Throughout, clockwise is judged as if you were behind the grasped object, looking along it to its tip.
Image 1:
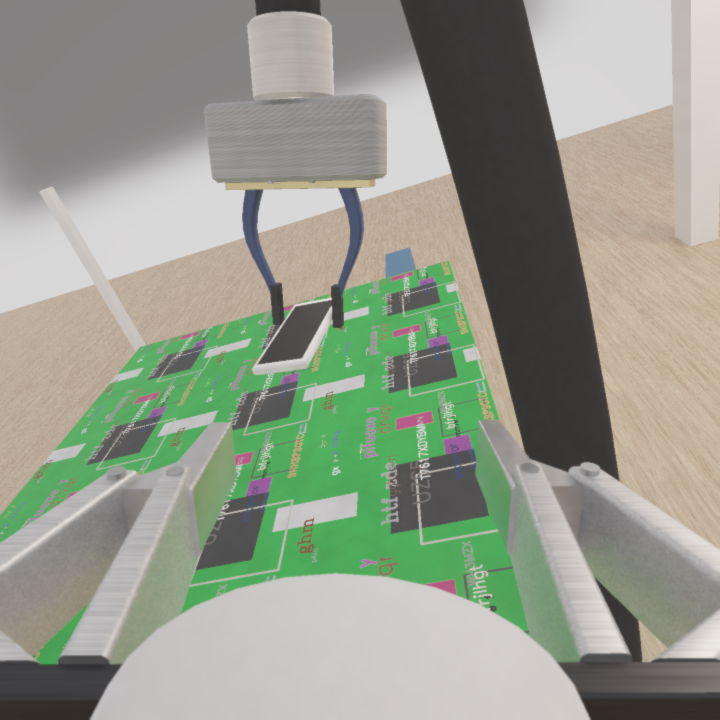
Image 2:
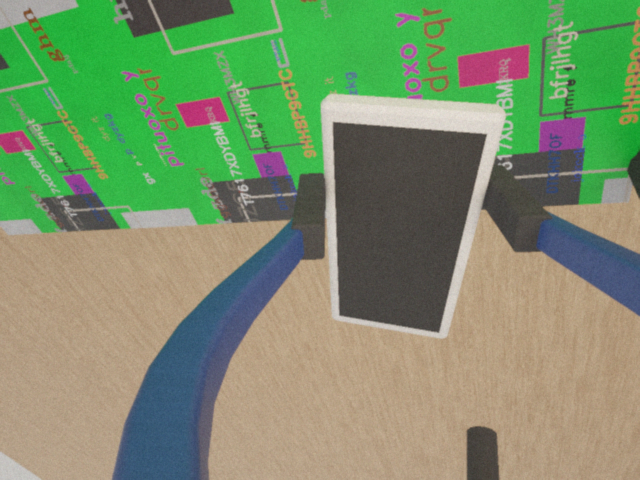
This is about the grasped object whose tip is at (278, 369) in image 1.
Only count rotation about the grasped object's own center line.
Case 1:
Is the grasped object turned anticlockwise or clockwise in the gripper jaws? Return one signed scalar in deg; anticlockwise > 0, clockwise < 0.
-13

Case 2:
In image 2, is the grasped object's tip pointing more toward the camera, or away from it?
away

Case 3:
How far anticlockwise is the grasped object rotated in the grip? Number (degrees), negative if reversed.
-13
